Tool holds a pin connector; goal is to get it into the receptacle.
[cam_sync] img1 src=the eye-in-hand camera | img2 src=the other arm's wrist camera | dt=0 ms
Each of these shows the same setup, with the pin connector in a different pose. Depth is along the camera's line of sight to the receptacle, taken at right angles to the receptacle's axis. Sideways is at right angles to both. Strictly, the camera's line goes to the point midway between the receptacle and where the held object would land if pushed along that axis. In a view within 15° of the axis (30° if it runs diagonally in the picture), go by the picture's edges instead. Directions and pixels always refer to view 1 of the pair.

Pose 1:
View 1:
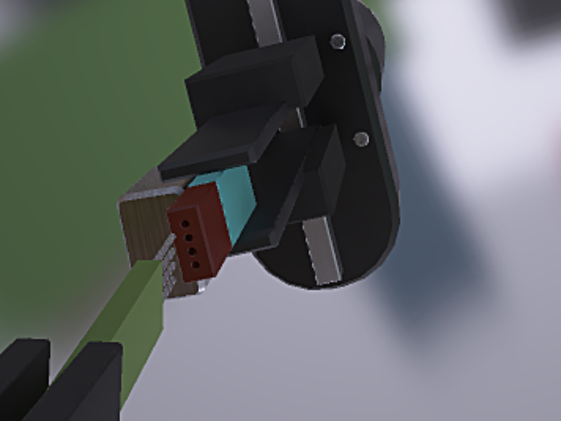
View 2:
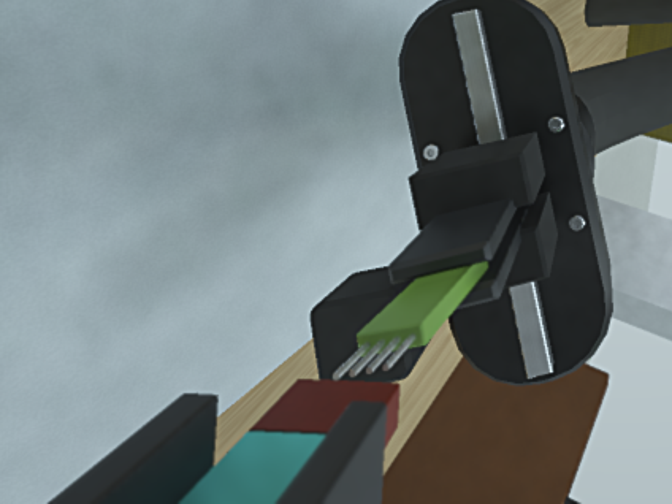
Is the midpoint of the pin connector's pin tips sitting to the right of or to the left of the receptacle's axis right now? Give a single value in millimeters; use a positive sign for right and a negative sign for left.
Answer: -1

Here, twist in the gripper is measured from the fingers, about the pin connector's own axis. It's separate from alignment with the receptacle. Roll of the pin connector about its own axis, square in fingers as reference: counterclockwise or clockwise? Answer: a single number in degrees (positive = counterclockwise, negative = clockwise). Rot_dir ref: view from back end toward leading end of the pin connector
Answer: -0.1

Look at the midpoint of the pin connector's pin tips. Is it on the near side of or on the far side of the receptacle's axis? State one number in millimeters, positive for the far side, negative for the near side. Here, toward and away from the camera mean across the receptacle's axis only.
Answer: -1
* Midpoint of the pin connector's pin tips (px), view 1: [173, 257]
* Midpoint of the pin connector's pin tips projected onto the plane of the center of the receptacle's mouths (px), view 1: [187, 237]

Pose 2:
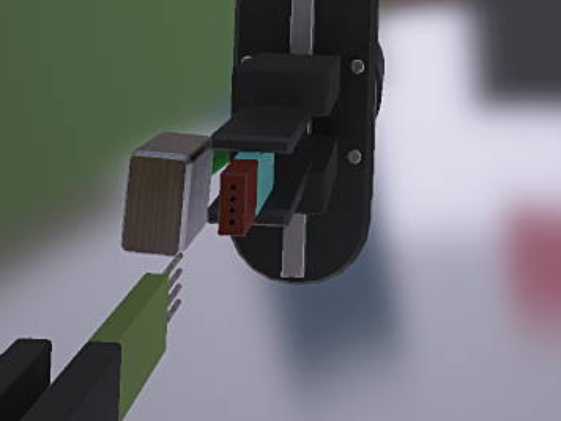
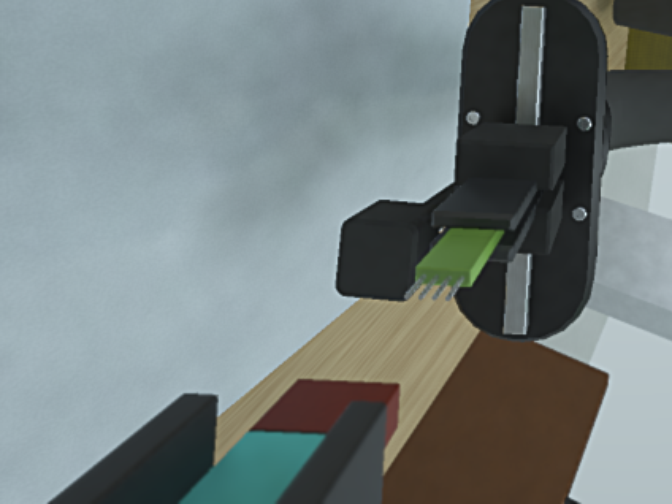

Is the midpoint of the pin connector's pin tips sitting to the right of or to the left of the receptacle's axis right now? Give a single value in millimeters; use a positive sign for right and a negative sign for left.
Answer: 0

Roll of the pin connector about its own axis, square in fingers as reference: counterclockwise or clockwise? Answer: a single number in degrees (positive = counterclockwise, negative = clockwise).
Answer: 0.0

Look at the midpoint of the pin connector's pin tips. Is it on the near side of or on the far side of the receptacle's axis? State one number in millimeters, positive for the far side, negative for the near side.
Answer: 0
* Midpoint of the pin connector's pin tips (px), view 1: [179, 278]
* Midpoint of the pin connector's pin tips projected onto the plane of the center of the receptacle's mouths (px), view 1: [232, 205]

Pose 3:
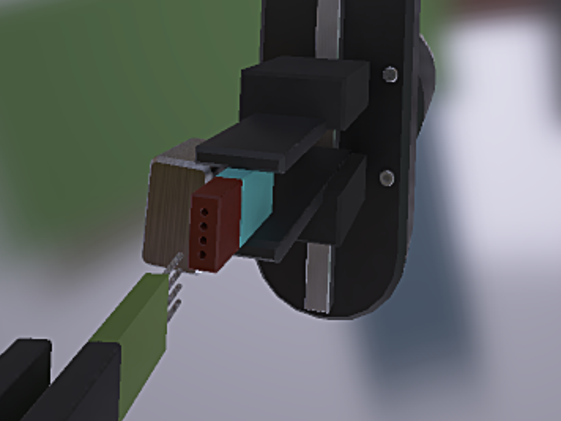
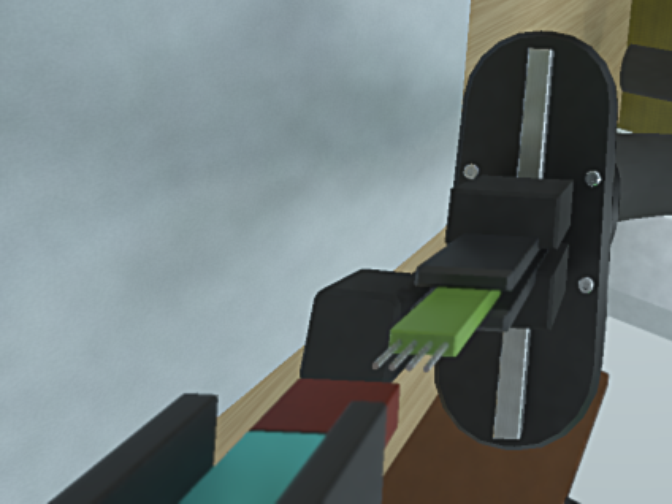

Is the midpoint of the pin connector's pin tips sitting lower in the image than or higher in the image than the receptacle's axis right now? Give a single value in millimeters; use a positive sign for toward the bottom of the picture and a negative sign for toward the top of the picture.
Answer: 3

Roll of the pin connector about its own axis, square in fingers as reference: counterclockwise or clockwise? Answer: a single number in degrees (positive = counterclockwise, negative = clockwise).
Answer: 0.0
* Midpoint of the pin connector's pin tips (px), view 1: [179, 278]
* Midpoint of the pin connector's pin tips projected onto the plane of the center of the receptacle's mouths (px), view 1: [205, 253]
